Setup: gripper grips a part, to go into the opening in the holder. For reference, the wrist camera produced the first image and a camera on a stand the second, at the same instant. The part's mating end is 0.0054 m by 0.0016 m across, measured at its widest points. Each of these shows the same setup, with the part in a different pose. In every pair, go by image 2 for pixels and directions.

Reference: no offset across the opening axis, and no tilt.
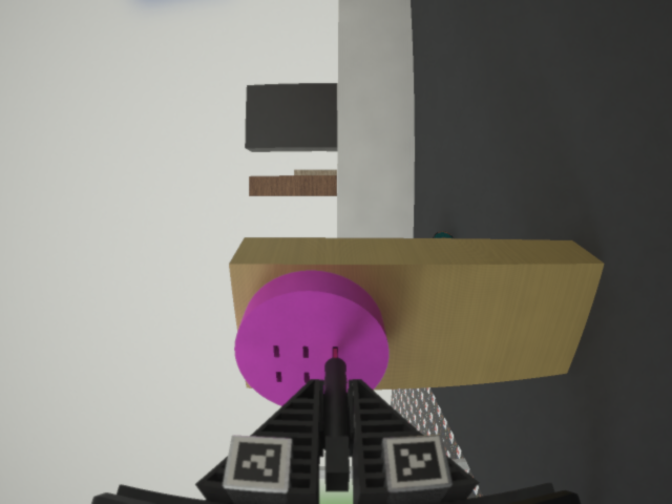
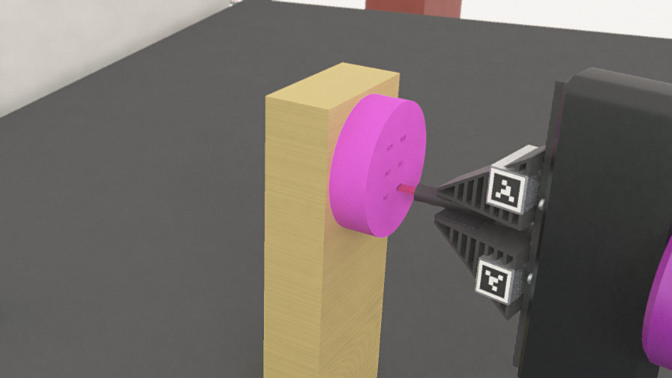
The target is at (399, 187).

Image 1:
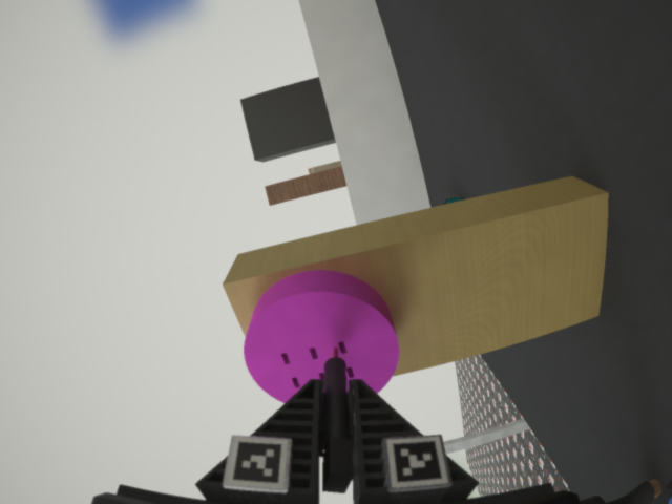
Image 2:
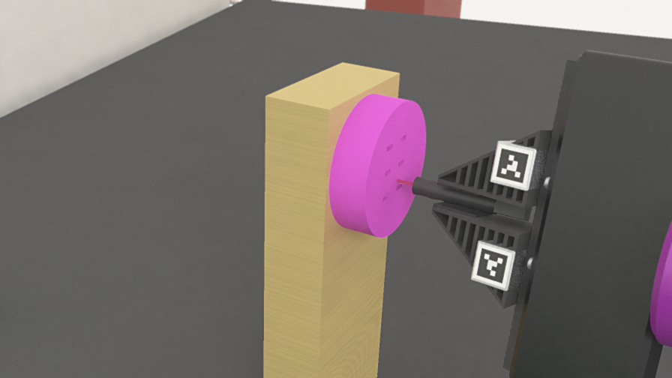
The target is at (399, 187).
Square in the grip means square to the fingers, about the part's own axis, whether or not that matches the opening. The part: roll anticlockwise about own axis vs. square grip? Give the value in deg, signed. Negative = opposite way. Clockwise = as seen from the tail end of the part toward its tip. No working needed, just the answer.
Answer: -12
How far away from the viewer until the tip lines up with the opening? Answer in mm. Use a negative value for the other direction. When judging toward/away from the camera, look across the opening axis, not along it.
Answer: +3

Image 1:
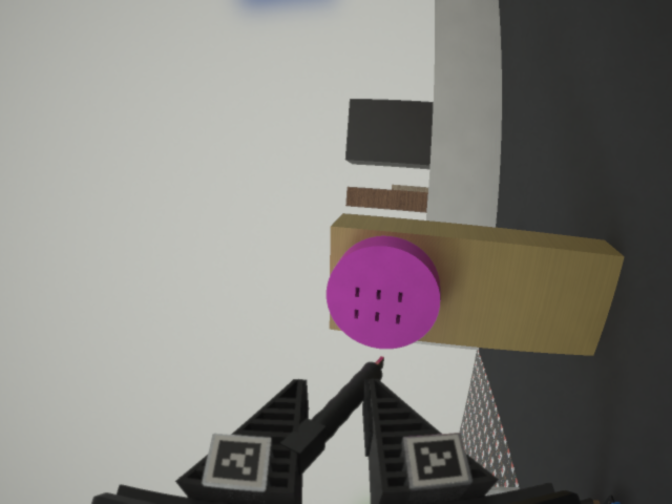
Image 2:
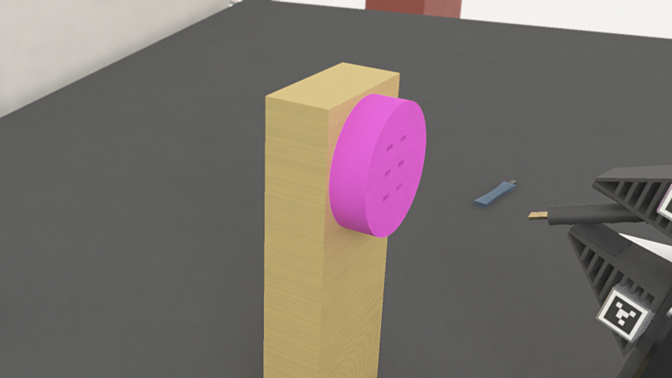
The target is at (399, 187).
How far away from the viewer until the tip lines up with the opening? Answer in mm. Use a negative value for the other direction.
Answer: -1

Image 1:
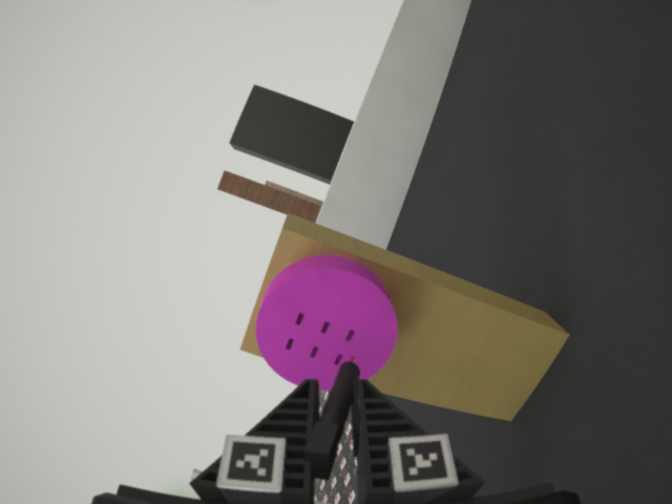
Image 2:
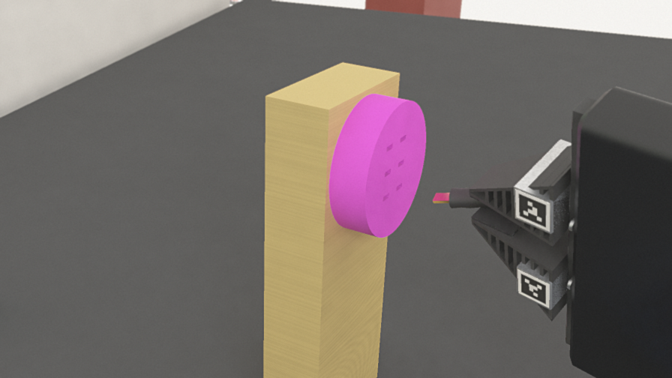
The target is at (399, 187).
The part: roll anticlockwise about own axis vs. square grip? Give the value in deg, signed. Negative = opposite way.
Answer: 0
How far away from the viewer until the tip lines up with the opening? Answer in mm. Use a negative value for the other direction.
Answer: +1

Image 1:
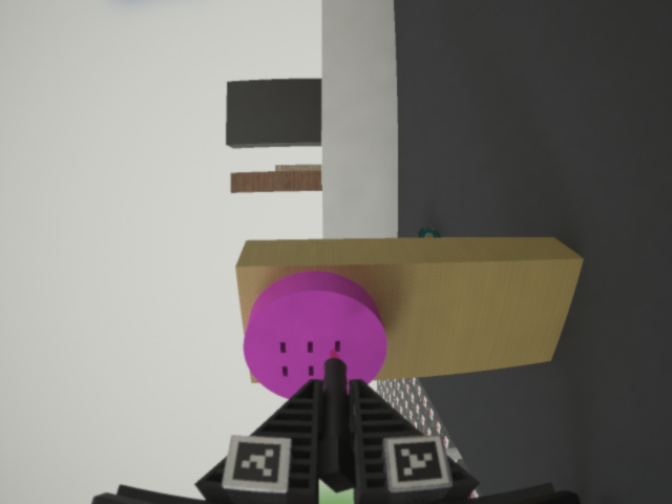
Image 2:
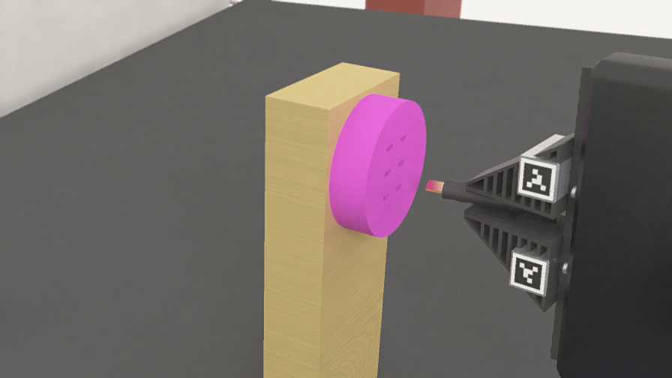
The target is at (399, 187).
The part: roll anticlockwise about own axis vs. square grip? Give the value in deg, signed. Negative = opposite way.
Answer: +30
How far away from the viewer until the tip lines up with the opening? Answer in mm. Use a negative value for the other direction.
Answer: -4

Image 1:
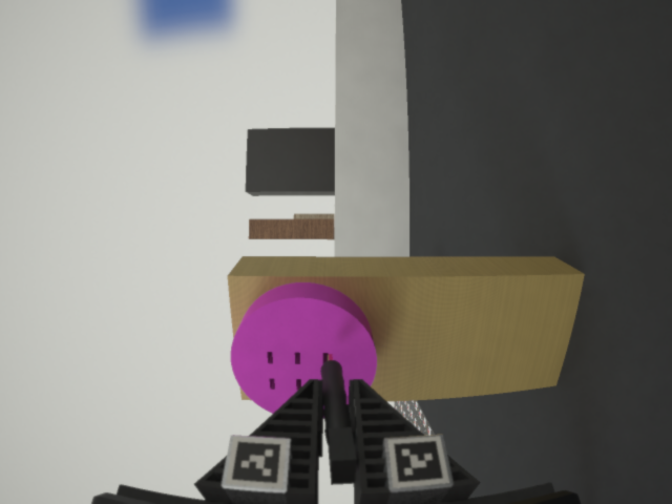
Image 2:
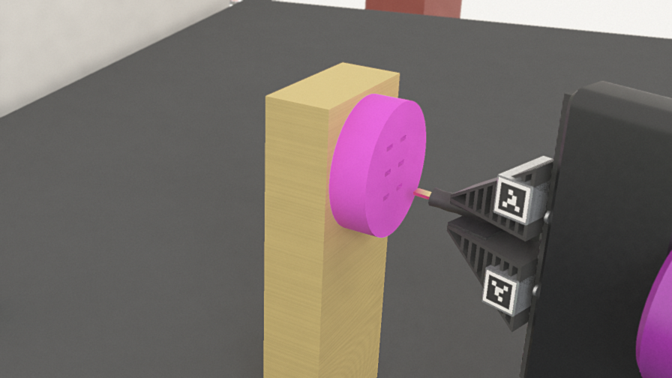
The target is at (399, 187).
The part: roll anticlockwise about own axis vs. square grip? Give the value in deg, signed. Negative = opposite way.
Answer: 0
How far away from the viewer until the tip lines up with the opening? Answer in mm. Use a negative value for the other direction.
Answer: -5
